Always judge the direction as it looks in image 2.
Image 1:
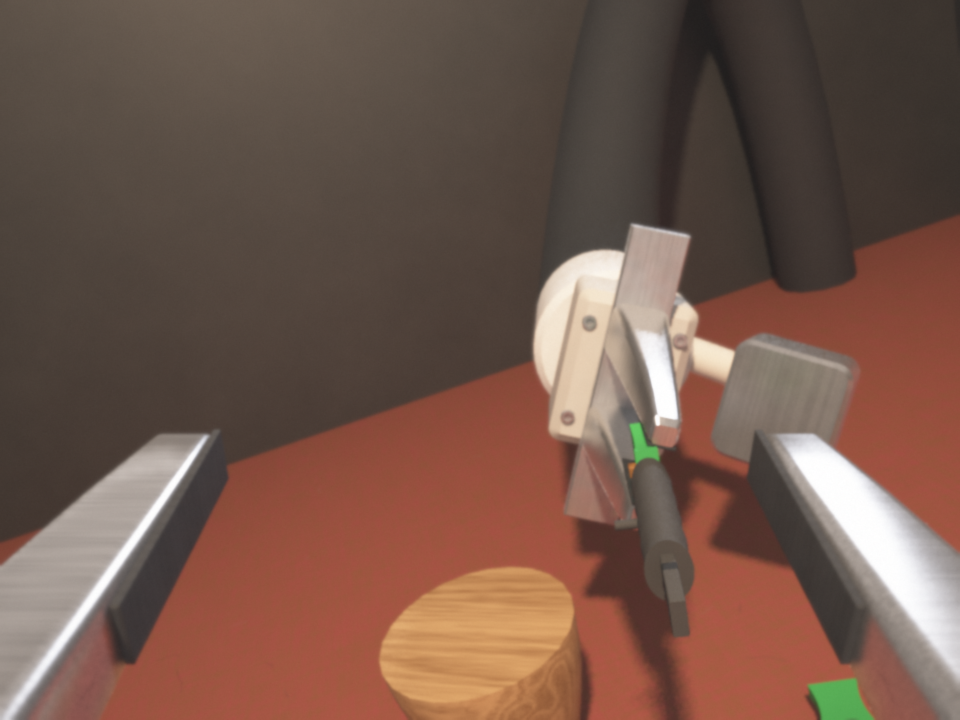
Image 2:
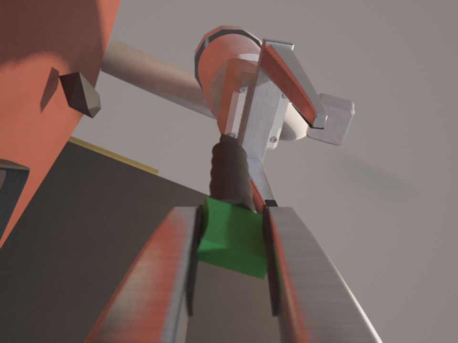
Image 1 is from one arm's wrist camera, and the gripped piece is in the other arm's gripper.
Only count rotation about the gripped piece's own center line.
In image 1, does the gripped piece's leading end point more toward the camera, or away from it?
toward
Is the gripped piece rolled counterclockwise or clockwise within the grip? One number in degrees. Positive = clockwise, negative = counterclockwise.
+21
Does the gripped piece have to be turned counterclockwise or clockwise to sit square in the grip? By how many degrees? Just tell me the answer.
21° counterclockwise
